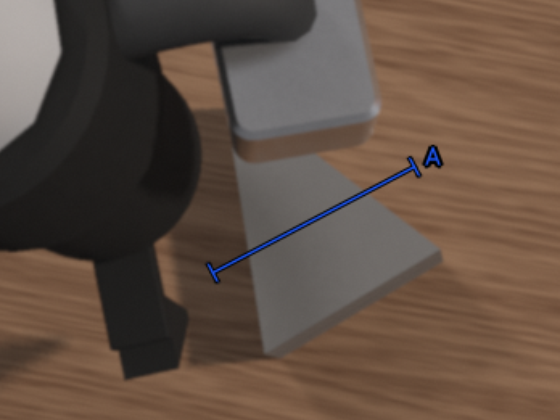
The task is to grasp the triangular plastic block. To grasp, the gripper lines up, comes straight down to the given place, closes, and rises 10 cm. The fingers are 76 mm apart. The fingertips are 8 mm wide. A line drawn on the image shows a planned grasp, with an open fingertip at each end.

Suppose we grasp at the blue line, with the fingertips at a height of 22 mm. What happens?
It's held firmly, and lifts cleanly.
